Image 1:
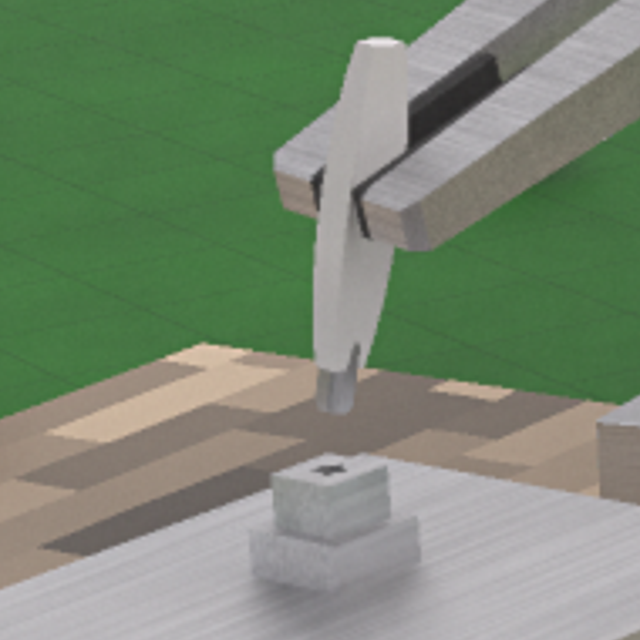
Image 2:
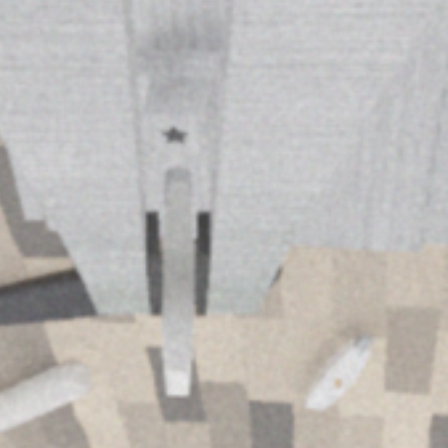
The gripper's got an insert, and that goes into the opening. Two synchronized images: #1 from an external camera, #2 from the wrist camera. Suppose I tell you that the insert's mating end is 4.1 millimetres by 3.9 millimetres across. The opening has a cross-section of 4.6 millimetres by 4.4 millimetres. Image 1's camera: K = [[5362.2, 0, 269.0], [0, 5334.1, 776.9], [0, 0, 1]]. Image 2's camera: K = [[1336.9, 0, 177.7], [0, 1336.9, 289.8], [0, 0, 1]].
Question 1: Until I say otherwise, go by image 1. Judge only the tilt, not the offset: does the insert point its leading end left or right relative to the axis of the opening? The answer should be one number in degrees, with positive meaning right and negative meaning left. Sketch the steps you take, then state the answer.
Leading end at (333, 411)
30 mm back along its center line: (370, 131)
If it were straight, that would be at (312, 131)
The difference has a component of 56.9 px right
At about 9.74 px/mm, that's 56.9 / 9.74 = 5.8 mm
Its tail end leans asin(5.8 / 30) = 11° that way, so its leading end points left
Answer: -11

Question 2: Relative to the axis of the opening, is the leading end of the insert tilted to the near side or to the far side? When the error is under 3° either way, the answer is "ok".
ok

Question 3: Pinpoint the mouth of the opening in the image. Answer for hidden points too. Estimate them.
(329, 469)

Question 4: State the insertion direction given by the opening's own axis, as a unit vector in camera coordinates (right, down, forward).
[0.07, 0.94, 0.34]

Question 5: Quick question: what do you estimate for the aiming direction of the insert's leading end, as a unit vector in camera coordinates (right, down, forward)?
[-0.12, 0.94, 0.32]

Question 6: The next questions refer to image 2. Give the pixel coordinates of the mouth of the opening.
(174, 135)

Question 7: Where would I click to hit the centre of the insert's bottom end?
(178, 171)

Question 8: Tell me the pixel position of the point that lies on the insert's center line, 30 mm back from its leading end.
(178, 327)

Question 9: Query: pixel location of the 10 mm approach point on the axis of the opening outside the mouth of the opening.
(166, 188)

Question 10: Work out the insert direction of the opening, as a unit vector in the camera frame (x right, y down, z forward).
[0.12, -0.83, 0.55]

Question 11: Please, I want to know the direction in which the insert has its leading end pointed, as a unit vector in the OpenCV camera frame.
[0.00, -0.74, 0.67]

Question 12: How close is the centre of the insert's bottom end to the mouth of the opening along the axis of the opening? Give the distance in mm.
6.6 mm

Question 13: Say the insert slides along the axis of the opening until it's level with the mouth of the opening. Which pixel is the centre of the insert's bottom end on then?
(183, 136)

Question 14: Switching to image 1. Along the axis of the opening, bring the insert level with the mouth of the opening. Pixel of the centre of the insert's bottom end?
(338, 471)
